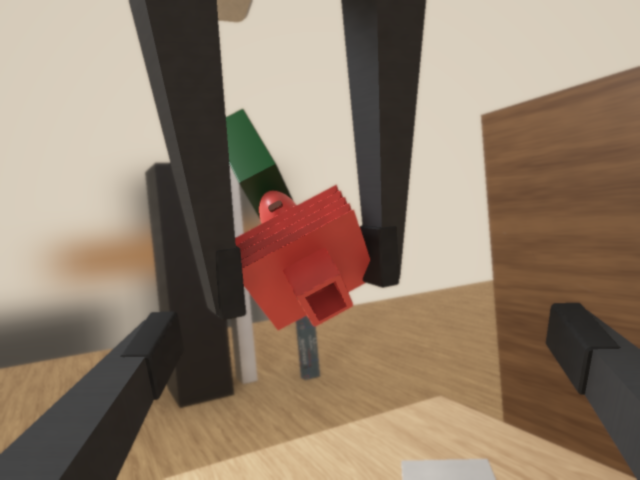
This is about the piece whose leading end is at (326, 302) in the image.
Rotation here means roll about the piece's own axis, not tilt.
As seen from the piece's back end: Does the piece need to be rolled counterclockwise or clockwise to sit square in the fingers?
Counterclockwise
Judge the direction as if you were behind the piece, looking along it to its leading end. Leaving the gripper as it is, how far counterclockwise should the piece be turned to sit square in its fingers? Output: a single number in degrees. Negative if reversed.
30
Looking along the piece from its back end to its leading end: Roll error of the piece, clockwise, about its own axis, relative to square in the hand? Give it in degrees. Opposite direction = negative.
30
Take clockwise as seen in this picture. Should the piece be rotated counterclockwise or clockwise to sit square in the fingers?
Clockwise
